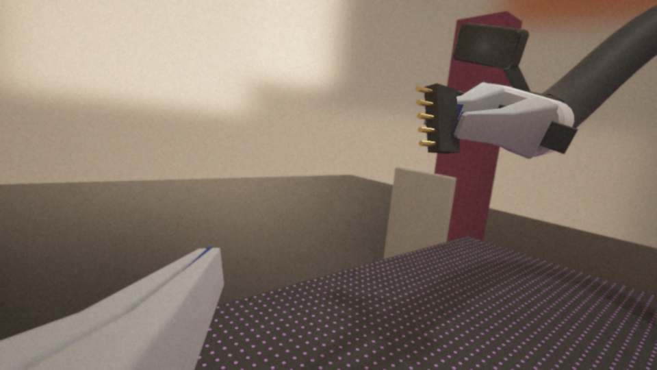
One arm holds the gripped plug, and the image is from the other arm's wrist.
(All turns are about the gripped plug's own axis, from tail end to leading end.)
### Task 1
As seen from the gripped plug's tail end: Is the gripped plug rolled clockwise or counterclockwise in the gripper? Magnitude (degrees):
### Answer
clockwise, 30 degrees
